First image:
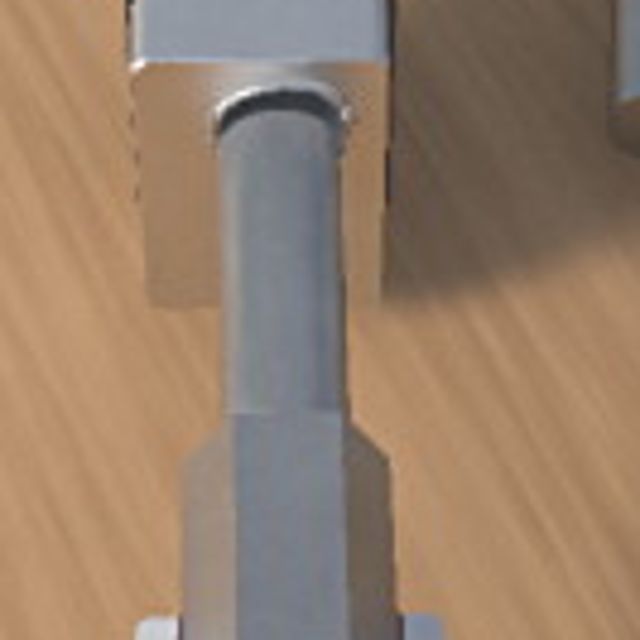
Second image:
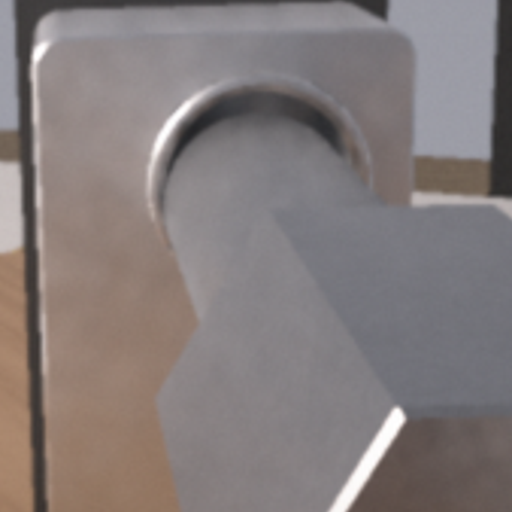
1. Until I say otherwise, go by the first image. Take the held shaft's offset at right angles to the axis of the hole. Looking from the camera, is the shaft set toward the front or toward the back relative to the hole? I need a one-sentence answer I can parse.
It is set toward the back.
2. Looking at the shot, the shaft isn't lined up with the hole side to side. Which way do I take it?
Right
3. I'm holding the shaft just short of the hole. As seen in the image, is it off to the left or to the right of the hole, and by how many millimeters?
To the left, 1 mm
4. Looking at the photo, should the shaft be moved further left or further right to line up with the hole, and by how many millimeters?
Further right, 1 mm
